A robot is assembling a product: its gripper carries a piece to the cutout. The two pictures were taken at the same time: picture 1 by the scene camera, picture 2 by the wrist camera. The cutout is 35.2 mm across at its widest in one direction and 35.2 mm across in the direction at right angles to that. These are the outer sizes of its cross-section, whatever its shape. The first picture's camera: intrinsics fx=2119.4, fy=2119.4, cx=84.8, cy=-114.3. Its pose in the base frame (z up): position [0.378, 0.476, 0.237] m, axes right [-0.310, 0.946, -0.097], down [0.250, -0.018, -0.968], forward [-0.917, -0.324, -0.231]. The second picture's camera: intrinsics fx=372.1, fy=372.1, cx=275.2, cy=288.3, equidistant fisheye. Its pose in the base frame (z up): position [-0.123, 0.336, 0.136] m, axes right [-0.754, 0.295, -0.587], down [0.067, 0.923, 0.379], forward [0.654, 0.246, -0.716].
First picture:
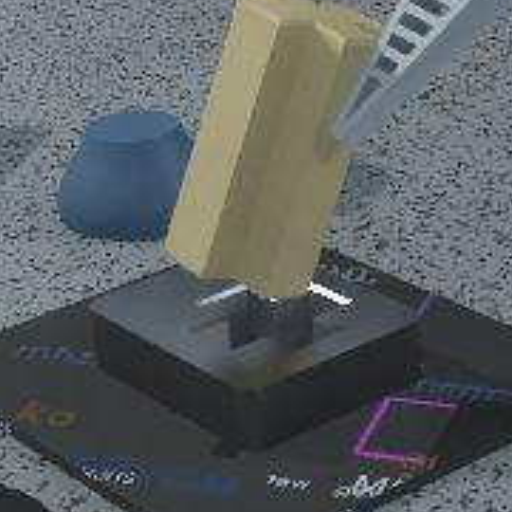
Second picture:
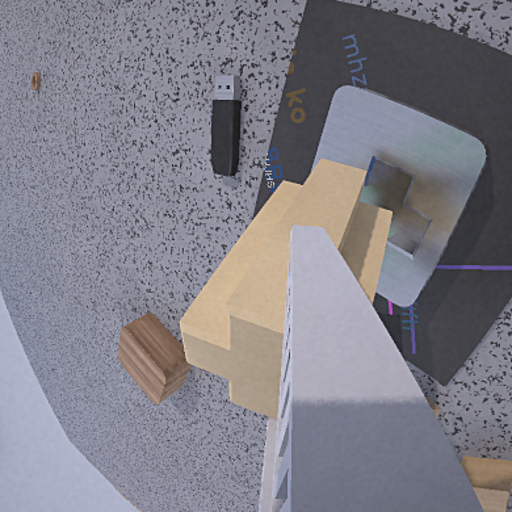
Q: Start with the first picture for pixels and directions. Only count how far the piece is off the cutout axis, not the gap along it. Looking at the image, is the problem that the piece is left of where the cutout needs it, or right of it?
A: It's left of it.

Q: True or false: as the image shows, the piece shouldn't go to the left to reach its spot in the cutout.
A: True

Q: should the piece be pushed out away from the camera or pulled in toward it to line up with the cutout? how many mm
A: pushed out away from the camera, 4.9 mm

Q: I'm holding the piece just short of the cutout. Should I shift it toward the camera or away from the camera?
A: I should shift it away from the camera.

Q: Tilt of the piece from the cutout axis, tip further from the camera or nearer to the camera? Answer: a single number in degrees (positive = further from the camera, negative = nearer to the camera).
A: -2.3

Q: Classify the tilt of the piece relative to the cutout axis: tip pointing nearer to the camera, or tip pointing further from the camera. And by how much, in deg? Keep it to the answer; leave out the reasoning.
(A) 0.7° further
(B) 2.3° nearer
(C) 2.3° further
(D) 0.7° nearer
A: B

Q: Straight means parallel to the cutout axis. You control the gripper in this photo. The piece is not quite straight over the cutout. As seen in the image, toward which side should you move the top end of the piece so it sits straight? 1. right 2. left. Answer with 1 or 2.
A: 2

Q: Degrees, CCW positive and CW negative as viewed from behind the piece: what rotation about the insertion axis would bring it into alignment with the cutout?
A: -3.3°

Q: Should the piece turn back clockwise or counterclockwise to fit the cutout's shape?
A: clockwise
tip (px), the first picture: (235, 265)
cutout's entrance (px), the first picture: (269, 315)
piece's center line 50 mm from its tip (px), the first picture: (297, 67)
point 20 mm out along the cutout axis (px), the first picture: (263, 236)
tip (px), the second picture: (334, 211)
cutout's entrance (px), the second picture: (375, 214)
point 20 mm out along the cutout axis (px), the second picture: (350, 228)
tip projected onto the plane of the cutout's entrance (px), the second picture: (354, 202)
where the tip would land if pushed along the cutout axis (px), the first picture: (240, 326)

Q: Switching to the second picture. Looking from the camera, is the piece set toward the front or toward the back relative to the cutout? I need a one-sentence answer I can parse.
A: It is set toward the back.

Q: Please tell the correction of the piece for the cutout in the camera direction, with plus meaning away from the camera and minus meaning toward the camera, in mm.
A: -5.1 mm
